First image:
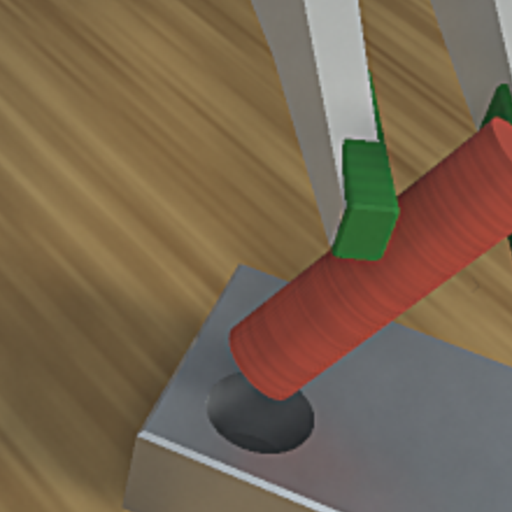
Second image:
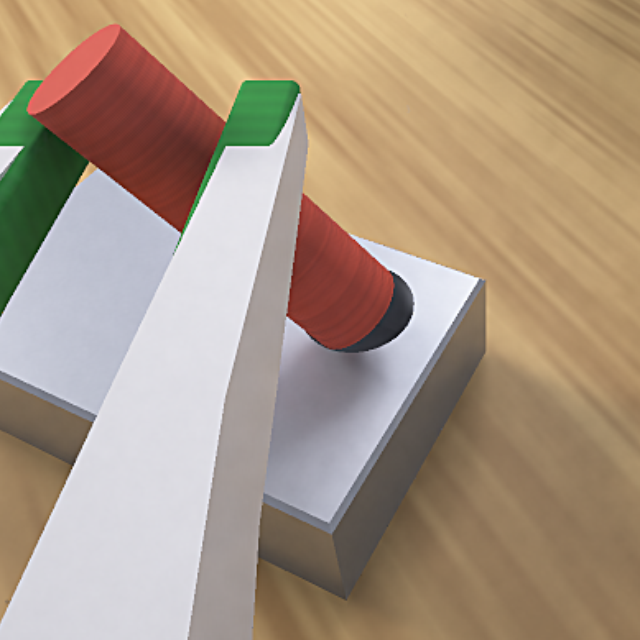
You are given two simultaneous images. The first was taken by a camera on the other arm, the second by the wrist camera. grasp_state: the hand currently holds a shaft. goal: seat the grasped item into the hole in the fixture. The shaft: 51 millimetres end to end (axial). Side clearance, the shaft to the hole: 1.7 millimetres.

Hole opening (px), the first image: [260, 411]
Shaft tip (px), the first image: [260, 362]
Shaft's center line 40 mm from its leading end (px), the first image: [461, 208]
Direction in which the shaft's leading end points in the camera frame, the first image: [-0.64, 0.53, 0.55]
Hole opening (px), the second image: [357, 306]
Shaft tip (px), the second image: [355, 306]
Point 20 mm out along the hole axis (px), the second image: [344, 213]
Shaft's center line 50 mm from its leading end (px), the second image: [81, 74]
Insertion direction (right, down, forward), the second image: [0.00, 0.77, 0.64]
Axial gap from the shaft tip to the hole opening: 6 mm
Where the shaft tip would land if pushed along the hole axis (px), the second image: [358, 332]
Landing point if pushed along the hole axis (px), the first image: [253, 388]
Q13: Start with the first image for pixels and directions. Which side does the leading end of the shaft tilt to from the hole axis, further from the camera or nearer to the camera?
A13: Nearer
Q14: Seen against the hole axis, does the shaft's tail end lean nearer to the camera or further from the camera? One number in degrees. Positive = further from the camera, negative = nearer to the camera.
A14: 12
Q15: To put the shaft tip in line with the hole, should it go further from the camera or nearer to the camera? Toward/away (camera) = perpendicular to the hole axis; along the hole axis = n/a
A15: Nearer
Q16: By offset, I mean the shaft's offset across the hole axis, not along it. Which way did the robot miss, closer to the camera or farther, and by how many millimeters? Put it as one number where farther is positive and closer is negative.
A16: +5 mm
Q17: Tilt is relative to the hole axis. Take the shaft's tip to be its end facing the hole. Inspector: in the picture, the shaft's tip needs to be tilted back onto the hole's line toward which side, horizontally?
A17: Right
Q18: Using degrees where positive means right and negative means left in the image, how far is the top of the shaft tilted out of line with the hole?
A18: 32°
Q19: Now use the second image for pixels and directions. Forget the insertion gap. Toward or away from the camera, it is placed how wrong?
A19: Too much toward the camera
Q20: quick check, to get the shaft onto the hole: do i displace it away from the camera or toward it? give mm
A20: away from the camera, 5 mm
